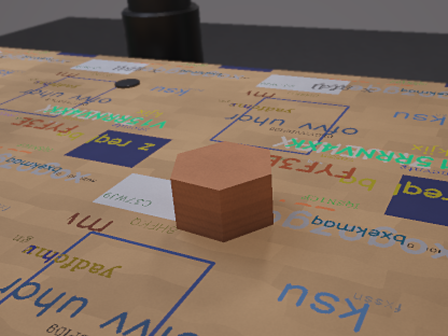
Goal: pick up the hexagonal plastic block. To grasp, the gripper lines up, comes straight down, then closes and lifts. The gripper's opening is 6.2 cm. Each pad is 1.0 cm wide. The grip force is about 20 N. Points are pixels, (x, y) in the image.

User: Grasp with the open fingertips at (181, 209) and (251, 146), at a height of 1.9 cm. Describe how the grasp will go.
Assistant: It's held firmly, and lifts cleanly.
